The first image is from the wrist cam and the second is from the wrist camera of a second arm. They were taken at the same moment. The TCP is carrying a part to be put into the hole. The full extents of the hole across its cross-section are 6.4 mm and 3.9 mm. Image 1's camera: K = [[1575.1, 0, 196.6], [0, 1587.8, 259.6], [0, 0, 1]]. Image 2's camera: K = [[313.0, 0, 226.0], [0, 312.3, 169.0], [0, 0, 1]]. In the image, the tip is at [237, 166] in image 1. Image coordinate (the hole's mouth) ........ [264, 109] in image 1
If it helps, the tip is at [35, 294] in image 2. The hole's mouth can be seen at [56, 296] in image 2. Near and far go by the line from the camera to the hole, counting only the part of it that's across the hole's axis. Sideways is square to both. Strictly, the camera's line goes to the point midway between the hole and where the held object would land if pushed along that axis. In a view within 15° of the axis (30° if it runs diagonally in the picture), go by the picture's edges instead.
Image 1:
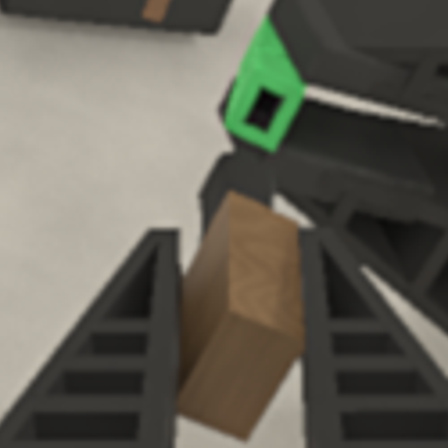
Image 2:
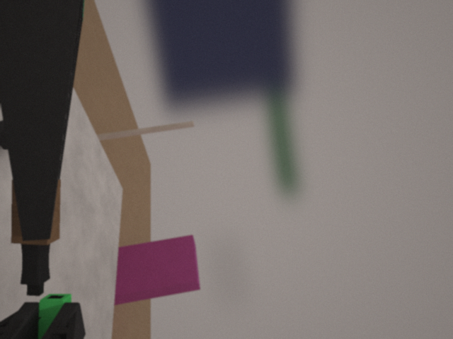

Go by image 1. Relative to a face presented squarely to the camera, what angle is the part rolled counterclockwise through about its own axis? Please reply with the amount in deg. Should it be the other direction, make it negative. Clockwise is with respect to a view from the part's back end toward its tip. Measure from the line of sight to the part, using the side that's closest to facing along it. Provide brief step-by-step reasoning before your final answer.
Across its tip, its midline runs from [226, 162] to [247, 171]
Square to the camera, that would run from [225, 166] to [249, 166]
So it's rolled about 26° clockwise
Answer: -26

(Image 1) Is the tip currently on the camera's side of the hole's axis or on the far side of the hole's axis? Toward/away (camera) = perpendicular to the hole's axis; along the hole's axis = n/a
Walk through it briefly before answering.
Image 1: tip at [237, 166], hole at [264, 109]
Image 2: tip at [35, 294], hole at [56, 296]
Let g be the gap along the axis, d the offset away from image 1's camera, and s the offset to the right in image 1
s ≈ -1.9 mm
In image 1 it looks 8.5 mm out along the axis: 0.43 g + 0.91 d + 0.01 s = 8.5
In image 2 it looks 2.3 mm out along the axis: 0.95 g + 0.07 d - 0.3 s = 2.3
Solving: g = 1.2 mm, d = 8.8 mm
Answer: far side

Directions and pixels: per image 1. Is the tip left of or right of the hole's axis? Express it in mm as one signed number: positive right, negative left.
-1.9

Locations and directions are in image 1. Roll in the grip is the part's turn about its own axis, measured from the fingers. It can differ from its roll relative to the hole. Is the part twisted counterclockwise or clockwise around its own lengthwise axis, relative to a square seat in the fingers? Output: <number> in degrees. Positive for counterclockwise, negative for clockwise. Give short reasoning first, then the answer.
Across its tip, its midline runs from [226, 162] to [247, 171]
Square in the fingers, that would run from [225, 166] to [249, 166]
So it's rolled about 26° clockwise
Answer: -26

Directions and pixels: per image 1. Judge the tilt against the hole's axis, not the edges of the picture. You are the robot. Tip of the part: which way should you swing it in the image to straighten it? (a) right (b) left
a

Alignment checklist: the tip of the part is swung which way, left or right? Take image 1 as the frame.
left
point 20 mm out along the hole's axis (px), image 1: [250, 175]
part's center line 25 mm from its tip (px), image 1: [237, 257]
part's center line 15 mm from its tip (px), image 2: [35, 261]
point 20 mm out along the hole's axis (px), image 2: [57, 251]
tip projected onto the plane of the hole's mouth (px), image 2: [35, 297]
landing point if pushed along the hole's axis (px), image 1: [238, 162]

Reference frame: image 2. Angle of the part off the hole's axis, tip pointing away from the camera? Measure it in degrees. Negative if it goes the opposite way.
+6
